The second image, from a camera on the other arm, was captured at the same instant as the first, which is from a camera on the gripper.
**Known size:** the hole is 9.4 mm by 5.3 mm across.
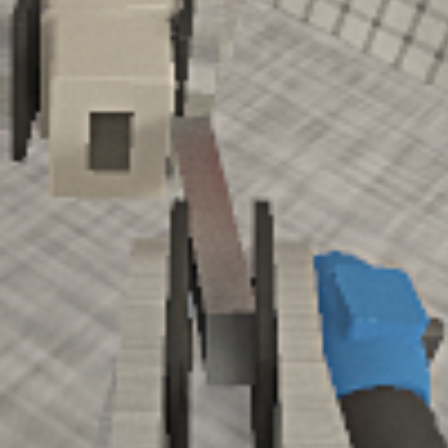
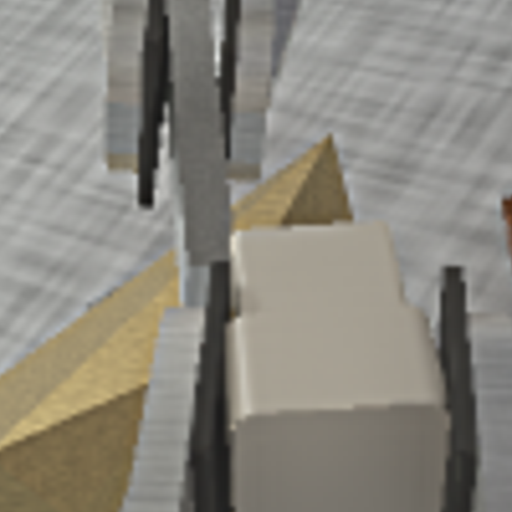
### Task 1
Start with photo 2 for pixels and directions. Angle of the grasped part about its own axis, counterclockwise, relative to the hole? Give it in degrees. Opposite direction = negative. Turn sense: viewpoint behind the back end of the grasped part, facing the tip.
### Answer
6

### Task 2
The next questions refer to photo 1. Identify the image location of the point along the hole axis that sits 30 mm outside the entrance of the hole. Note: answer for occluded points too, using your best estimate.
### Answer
(115, 314)

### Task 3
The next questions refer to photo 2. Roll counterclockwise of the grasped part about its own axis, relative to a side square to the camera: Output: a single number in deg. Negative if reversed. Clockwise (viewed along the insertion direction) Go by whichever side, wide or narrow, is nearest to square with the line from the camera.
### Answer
7

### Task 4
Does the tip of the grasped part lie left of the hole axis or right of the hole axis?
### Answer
left

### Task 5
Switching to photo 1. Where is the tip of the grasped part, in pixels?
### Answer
(190, 148)

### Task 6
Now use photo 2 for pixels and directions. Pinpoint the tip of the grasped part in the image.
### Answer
(209, 294)

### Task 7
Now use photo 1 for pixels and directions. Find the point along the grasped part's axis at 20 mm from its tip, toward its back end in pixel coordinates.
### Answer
(208, 234)

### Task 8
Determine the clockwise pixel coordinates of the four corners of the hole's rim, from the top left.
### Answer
(89, 111), (133, 112), (129, 172), (87, 171)

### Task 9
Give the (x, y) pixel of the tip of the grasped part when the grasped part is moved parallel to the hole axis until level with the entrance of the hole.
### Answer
(189, 142)

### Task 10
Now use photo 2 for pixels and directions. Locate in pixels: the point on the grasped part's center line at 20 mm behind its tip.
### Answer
(196, 150)

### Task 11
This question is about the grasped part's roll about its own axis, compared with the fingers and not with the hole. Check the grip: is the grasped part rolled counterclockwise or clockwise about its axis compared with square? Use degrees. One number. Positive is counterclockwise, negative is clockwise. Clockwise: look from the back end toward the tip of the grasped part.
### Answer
1

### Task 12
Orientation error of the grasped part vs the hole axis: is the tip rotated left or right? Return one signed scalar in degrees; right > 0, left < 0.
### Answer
0

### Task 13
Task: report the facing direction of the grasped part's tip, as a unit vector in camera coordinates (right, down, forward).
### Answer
[0.09, 0.78, -0.62]

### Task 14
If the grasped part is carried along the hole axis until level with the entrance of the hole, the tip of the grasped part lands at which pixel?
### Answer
(209, 303)

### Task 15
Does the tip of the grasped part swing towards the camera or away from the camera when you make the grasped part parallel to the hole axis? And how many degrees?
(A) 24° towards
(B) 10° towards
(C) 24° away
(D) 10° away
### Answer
B

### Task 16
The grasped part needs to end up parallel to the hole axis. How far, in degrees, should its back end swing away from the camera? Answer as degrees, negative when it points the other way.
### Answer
10

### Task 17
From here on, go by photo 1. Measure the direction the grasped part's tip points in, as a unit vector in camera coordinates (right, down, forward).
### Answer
[-0.06, -0.53, 0.85]

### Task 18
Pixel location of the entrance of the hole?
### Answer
(110, 142)

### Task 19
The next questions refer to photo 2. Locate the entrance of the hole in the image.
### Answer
(310, 299)

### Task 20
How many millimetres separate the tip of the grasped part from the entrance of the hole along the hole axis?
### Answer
1.3 mm

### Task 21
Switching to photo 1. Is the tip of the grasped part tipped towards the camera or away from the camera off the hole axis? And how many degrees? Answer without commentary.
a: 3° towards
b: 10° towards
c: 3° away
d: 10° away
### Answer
d

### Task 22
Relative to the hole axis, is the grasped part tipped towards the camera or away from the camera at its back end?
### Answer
towards
